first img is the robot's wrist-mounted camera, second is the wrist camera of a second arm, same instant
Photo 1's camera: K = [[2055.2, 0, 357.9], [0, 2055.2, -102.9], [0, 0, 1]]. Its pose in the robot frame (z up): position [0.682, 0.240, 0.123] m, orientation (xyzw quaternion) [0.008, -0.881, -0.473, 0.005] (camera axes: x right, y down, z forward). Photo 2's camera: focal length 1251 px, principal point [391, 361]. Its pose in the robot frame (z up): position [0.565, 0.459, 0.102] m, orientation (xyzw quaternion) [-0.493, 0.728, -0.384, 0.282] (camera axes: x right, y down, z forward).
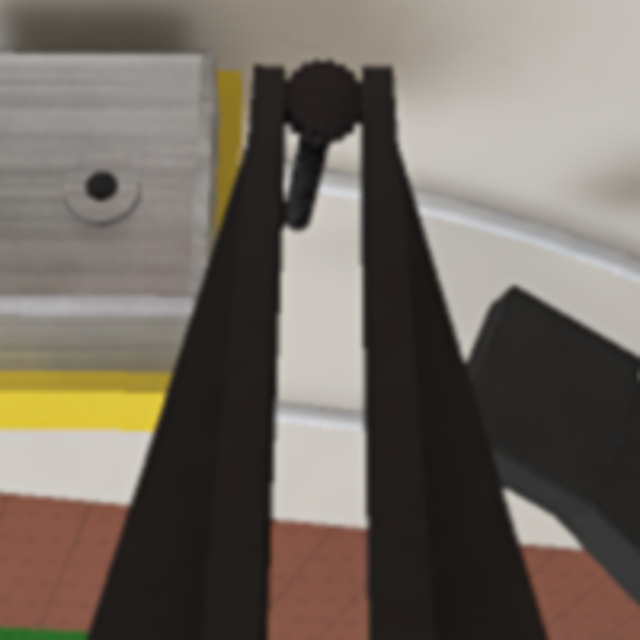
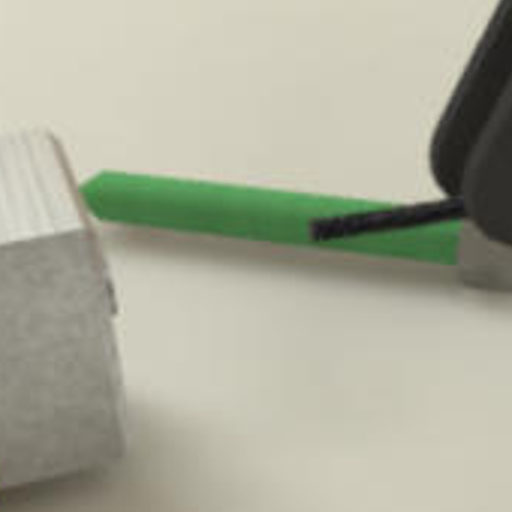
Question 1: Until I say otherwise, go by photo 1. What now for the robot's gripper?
Swing the held fastener's rear end 6° to the left, pivoting on its tip. Shift the held fastener 20 mm to the left and 16 mm further from the camera. Then push it straight in.
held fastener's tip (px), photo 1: [296, 218]
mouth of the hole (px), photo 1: [101, 186]
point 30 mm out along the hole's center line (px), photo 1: [75, 52]
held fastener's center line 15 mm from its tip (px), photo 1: [312, 150]
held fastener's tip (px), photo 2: [310, 231]
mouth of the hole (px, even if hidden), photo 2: [110, 283]
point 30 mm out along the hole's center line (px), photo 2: [335, 237]
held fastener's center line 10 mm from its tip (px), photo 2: [397, 218]
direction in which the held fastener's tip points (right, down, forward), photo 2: [-0.97, 0.17, -0.20]
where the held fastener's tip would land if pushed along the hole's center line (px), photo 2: [126, 267]
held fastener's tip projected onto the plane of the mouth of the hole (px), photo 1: [298, 300]
